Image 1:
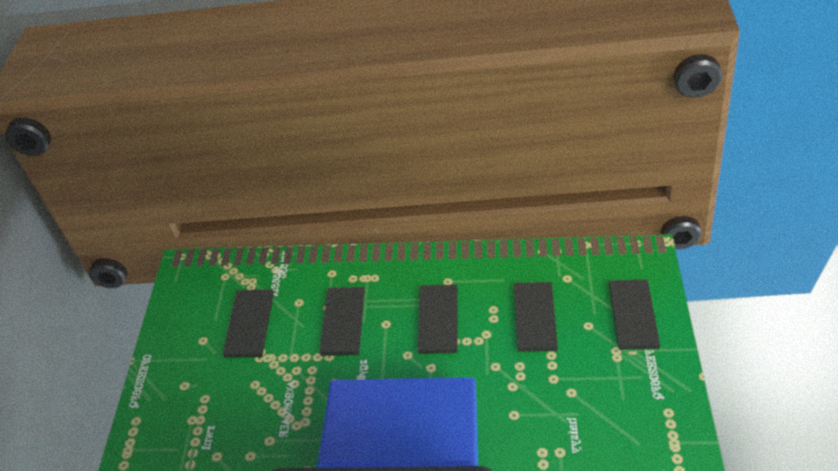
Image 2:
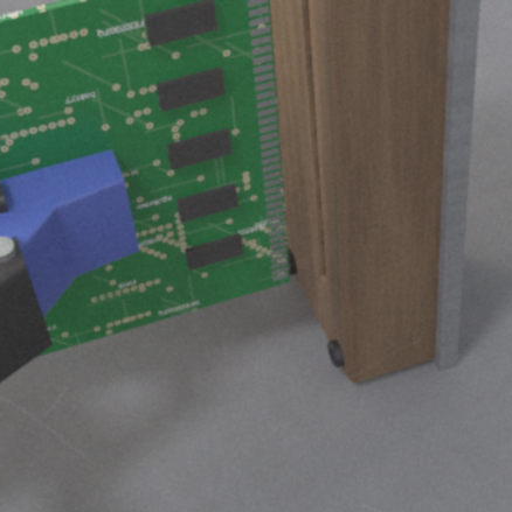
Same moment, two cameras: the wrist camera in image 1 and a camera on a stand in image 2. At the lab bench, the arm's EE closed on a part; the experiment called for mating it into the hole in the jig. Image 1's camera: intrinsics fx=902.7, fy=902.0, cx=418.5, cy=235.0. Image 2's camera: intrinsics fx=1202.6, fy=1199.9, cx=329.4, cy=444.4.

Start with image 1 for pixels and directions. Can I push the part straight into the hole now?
Not yet. Turn the part 3.5 degrees counterclockwise, as seen from its rear end. Then guide it straight in.
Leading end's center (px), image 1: (413, 244)
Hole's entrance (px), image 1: (413, 213)
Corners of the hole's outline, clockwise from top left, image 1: (180, 225), (660, 189), (659, 200), (184, 235)
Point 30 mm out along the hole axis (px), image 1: (406, 363)
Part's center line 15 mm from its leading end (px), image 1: (410, 319)
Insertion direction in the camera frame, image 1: [0.03, -0.73, 0.68]
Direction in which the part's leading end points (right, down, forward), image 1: [0.03, -0.73, 0.68]
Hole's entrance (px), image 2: (313, 131)
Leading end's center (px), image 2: (279, 140)
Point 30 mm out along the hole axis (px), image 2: (165, 172)
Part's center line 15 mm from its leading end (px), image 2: (205, 160)
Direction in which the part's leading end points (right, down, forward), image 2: [0.94, -0.30, 0.18]
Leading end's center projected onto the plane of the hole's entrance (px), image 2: (313, 130)
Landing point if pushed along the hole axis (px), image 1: (414, 213)
